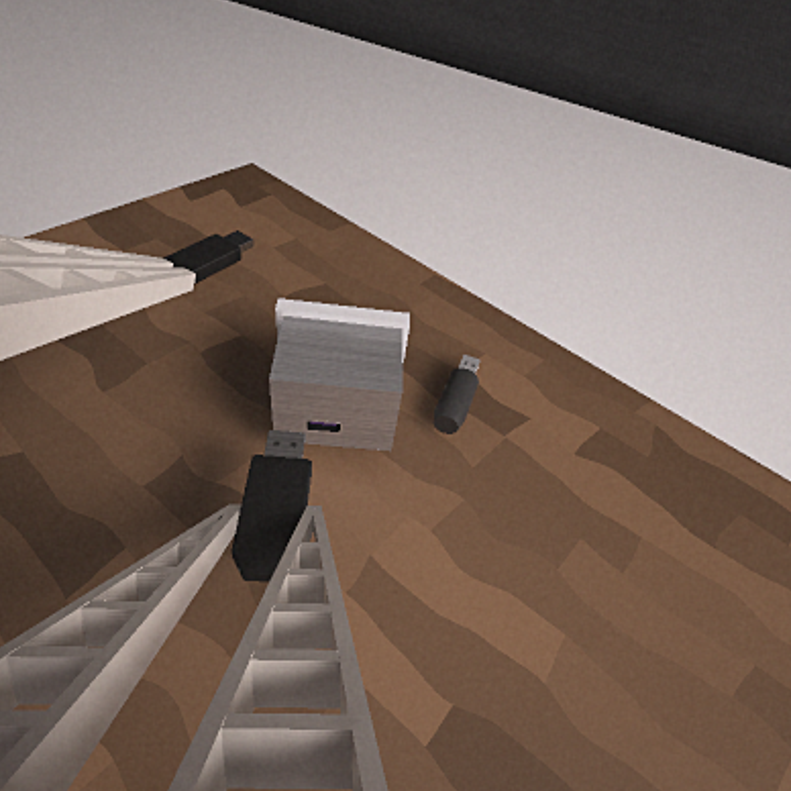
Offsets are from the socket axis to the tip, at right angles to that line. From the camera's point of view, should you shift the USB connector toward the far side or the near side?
The far side
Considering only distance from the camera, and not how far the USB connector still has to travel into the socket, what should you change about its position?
Move it farther from the camera
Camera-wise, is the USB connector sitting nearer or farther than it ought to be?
nearer
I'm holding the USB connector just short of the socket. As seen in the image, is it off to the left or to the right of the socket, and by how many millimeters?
To the left, 11.8 mm
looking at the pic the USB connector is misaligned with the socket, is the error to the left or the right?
to the left
